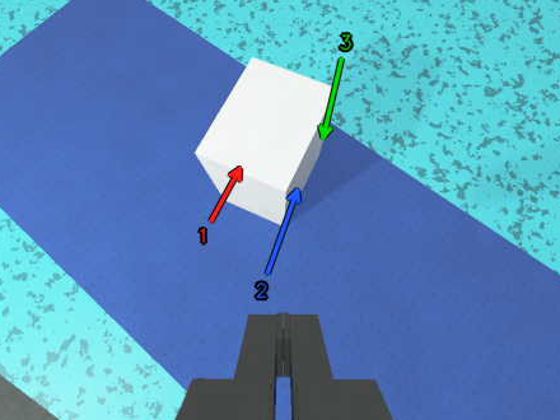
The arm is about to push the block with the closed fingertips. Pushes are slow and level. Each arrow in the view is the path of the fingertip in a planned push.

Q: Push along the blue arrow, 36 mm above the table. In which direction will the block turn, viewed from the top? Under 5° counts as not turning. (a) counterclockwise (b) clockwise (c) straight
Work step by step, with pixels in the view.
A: The push goes from (267, 273) to (297, 190).
In the view, it goes mostly up.
The center of mass is at (270, 154).
The push's line passes right of the center of mass.
Pushing up, right of the center of mass, turns it counterclockwise.
Answer: a
